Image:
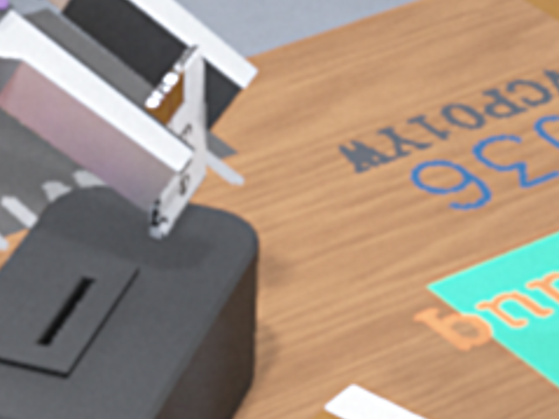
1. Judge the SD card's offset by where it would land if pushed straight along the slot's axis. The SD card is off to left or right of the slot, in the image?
Right
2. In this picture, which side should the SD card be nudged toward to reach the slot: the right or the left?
It should be nudged toward the left.
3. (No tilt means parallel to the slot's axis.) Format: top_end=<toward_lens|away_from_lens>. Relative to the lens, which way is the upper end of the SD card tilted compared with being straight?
top_end=toward_lens
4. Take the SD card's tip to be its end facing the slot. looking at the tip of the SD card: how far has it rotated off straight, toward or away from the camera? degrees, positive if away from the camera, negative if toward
+2°
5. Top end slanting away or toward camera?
toward
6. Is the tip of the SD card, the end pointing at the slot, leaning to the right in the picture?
Yes
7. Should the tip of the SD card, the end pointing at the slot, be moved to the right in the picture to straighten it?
No
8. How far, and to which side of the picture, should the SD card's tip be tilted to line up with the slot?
2° to the left
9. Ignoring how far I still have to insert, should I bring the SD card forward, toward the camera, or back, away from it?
I should bring it forward.
